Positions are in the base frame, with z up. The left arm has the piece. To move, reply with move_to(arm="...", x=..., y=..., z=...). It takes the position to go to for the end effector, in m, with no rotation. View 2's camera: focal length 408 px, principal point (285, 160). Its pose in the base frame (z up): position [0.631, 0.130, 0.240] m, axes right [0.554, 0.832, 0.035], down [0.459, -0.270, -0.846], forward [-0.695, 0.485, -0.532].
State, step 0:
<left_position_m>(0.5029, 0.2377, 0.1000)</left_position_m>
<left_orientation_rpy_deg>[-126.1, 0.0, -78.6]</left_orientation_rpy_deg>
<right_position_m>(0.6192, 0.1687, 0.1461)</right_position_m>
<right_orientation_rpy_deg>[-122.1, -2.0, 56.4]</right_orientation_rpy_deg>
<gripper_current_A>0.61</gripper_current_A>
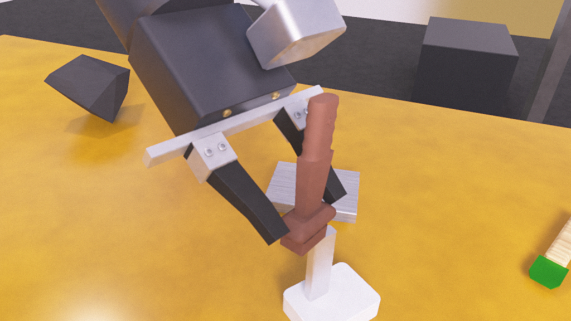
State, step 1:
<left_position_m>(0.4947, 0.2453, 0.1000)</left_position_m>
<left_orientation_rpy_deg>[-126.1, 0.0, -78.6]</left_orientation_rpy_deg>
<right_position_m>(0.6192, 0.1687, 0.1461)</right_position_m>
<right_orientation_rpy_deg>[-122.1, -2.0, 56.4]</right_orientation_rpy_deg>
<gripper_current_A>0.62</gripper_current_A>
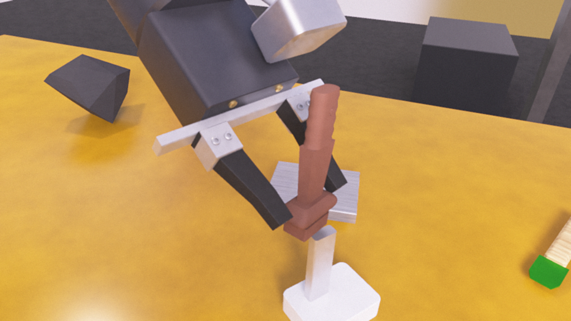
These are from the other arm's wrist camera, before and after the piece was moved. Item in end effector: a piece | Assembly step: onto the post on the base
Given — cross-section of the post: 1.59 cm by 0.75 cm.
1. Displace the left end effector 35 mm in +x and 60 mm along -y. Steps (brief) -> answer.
Now at (0.4947, 0.2453, 0.1000)
Move by (0.0350, -0.0600, 0.0000)
x: 0.4947 + 0.0350 = 0.5297
y: 0.2453 - 0.0600 = 0.1853
z: 0.1000 + 0.0000 = 0.1000
So: move_to(arm="left", x=0.5297, y=0.1853, z=0.1000)
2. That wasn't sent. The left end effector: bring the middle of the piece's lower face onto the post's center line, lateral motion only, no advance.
move_to(arm="left", x=0.5009, y=0.2539, z=0.1000)
